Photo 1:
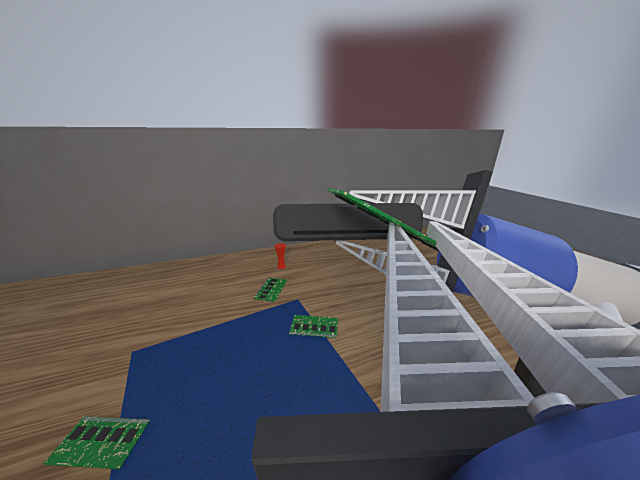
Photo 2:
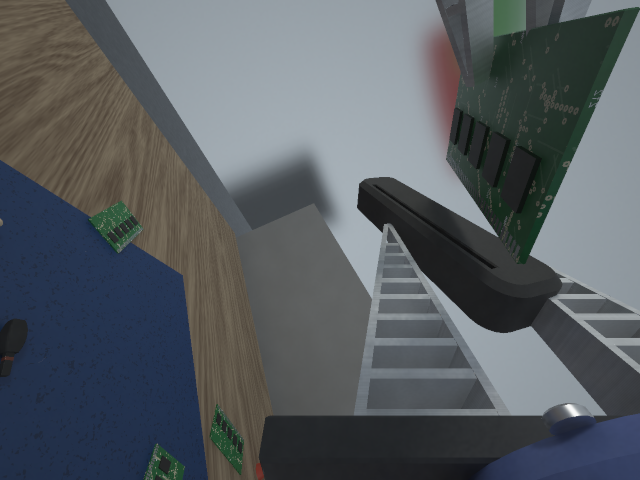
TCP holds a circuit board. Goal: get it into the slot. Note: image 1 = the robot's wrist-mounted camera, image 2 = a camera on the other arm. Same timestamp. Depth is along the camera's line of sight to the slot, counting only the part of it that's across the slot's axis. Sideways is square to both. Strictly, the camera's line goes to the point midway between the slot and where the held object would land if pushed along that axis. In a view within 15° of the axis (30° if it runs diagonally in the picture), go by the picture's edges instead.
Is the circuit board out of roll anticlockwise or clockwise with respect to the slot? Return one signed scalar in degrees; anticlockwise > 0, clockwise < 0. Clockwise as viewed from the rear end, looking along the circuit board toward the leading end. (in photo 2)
-27.7
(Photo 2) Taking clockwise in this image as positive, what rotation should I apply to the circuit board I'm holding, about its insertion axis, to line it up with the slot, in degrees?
-27.7°
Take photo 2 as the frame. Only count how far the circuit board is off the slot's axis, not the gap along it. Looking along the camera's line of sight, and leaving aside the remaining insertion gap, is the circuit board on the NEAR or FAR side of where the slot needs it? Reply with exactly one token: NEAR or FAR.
NEAR
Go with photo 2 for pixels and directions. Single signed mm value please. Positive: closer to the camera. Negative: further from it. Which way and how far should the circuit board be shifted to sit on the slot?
-4.7
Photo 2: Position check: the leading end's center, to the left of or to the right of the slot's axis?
Right
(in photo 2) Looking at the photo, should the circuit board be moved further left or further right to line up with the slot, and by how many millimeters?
Further left, 16.4 mm
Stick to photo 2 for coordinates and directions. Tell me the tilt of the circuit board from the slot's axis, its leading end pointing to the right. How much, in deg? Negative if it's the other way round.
4.7
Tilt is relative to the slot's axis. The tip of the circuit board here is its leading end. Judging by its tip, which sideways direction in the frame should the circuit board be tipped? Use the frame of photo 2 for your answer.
Left
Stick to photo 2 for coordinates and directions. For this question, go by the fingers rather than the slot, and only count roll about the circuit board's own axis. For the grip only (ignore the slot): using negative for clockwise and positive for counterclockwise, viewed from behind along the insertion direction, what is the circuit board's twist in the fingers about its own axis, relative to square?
-28.0°
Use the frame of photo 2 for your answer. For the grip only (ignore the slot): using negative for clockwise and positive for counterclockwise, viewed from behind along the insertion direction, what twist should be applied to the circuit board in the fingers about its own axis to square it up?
28.0°
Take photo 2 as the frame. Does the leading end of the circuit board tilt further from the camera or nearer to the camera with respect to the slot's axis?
Further
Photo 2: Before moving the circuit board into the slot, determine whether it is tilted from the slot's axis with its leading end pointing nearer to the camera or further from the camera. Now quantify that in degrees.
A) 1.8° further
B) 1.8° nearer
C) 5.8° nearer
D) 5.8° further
D
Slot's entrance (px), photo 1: [352, 232]
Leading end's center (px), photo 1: [382, 218]
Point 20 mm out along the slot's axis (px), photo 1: [360, 234]
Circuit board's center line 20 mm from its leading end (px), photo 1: [395, 224]
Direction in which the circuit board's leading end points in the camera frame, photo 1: [-0.11, -0.22, 0.97]
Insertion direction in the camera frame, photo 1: [-0.09, -0.10, 0.99]
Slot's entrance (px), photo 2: [416, 213]
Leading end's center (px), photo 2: [471, 194]
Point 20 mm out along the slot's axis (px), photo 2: [427, 163]
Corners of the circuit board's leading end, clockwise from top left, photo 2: [446, 161], [450, 160], [521, 260], [513, 260]
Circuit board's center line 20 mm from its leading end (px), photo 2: [487, 131]
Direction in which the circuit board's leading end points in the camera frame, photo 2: [0.11, 0.82, 0.56]
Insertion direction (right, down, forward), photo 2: [-0.01, 0.85, 0.52]
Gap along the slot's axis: 12.8 mm
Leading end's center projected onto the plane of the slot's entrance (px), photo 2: [460, 227]
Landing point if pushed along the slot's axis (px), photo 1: [375, 218]
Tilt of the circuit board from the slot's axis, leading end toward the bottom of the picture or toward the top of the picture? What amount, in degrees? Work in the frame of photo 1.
Up, 7.1°
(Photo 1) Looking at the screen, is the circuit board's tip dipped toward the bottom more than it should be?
No
